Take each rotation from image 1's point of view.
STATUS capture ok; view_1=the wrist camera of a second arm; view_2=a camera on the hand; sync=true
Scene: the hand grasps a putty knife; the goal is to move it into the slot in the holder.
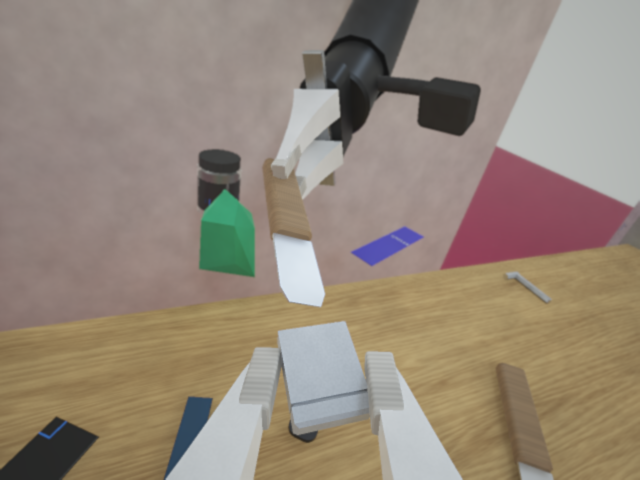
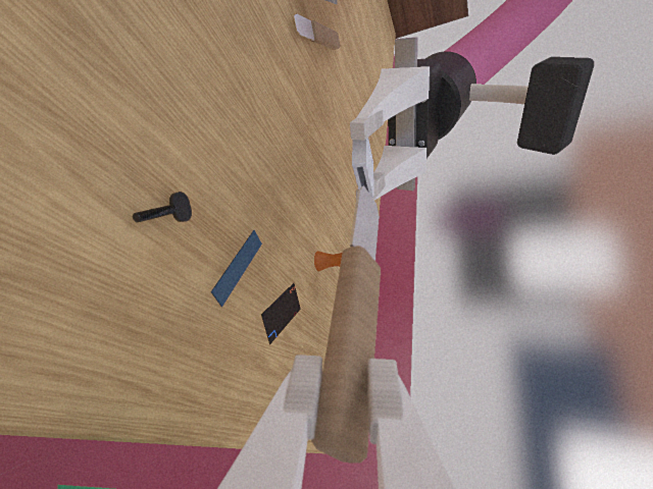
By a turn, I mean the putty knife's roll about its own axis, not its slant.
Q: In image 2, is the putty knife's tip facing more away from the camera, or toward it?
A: Away
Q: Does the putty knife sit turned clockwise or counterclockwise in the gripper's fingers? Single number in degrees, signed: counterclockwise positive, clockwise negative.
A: -32
